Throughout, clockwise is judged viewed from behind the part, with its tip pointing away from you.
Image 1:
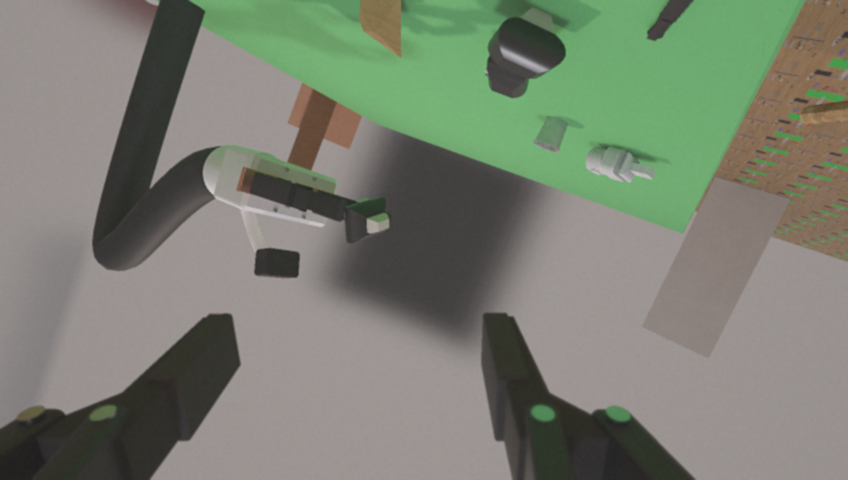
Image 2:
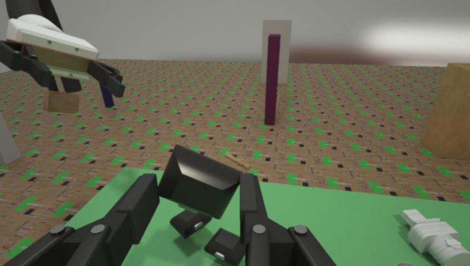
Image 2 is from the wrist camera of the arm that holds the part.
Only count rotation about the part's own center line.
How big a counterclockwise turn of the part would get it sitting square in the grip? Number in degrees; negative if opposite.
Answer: 26
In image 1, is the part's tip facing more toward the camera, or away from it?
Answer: Toward
